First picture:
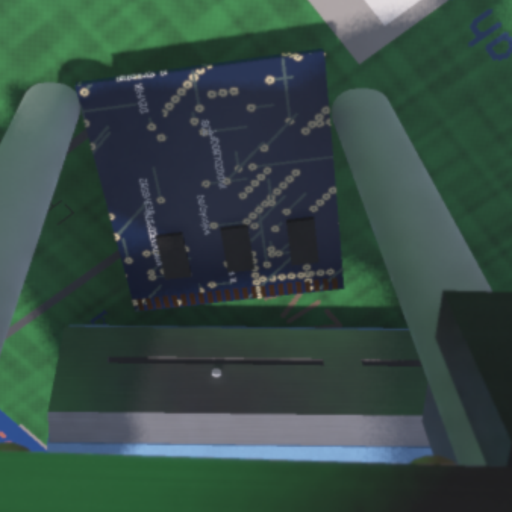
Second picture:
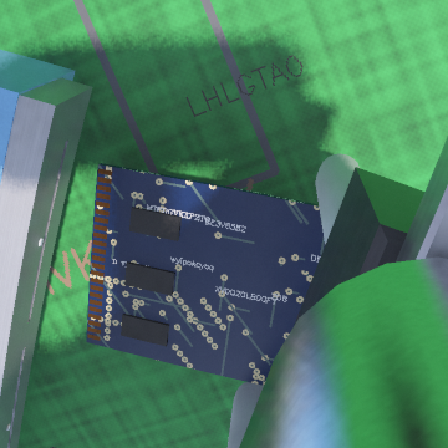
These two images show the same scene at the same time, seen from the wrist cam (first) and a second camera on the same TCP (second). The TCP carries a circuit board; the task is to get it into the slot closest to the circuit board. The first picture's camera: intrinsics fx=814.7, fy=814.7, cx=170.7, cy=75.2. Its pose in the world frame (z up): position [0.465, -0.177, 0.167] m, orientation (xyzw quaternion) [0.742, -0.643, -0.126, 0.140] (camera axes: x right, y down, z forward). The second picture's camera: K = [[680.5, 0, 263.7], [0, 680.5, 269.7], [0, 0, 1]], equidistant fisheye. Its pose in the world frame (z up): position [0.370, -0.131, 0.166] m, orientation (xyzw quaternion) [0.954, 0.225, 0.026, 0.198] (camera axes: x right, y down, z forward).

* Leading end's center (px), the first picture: (238, 298)
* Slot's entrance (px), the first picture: (215, 360)
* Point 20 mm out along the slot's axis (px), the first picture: (218, 285)
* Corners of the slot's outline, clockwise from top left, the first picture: (107, 356), (323, 358), (324, 365), (107, 363)
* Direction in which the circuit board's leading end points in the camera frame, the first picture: [0.17, 0.85, 0.50]
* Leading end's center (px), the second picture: (91, 256)
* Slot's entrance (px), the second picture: (45, 236)
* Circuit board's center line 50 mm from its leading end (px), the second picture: (288, 299)
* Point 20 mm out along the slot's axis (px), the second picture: (124, 262)
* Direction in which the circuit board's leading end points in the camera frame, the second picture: [-0.97, -0.21, 0.12]
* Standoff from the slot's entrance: 10.7 mm
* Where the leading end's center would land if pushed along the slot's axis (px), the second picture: (52, 243)
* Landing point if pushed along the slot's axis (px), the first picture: (236, 336)
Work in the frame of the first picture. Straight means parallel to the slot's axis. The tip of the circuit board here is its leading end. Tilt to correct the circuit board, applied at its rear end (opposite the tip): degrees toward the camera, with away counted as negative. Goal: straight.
-9.7°
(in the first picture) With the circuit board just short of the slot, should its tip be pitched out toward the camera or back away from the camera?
Out toward the camera
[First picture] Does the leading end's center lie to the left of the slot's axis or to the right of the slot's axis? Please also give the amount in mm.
Right, 4.5 mm
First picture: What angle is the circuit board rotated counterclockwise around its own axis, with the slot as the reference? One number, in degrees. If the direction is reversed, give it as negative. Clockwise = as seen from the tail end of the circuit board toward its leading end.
-1.4
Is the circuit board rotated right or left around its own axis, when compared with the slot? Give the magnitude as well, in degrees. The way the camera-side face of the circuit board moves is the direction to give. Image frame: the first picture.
Left, 1.4°
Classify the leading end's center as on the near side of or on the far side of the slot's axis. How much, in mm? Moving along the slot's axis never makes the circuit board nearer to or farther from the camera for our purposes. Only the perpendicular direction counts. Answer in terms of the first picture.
Far side, 8.6 mm
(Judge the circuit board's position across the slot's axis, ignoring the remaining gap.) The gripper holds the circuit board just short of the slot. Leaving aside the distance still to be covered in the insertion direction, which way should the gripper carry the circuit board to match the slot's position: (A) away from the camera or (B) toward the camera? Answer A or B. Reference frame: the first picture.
B
